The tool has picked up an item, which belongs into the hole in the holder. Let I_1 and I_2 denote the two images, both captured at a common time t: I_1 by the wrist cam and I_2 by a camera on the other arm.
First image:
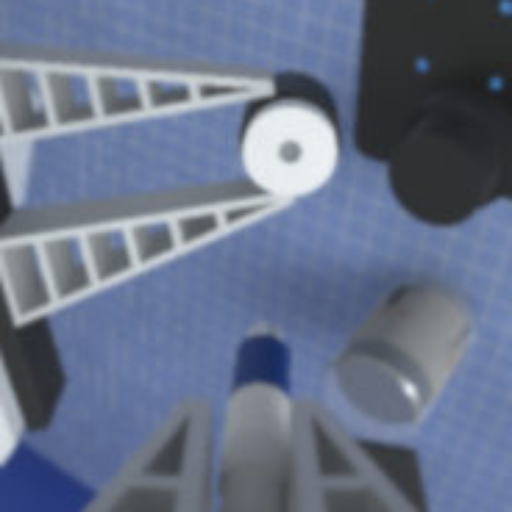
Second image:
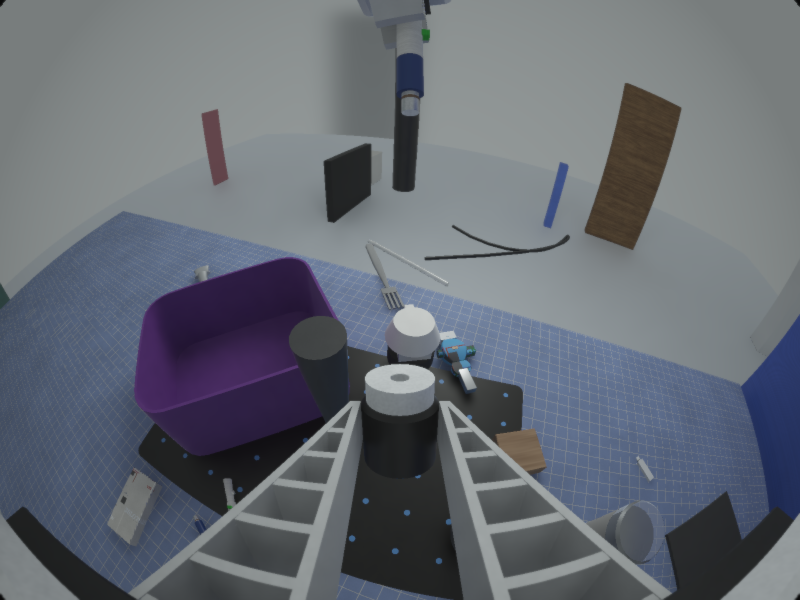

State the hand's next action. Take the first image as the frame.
Shift the item 2.3 mm right and 3.1 mm toward the camera. Then guide it straight in.
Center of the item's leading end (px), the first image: (265, 336)
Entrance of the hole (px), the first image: (289, 152)
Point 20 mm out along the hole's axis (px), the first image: (288, 186)
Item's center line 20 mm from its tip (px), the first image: (258, 426)
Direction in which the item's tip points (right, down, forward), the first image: [0.04, -0.26, 0.96]
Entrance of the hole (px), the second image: (400, 377)
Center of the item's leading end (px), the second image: (410, 112)
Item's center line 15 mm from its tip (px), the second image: (409, 64)
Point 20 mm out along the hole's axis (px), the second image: (400, 304)
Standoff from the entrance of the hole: 68.5 mm
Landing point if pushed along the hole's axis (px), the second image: (409, 381)
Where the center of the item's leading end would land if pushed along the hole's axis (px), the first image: (277, 166)
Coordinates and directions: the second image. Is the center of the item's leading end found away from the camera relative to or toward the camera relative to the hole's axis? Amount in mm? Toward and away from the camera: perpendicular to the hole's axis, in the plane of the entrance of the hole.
2.8 mm toward
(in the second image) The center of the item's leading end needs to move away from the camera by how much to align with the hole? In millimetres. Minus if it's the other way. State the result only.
2.8
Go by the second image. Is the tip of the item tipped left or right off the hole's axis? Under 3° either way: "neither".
neither
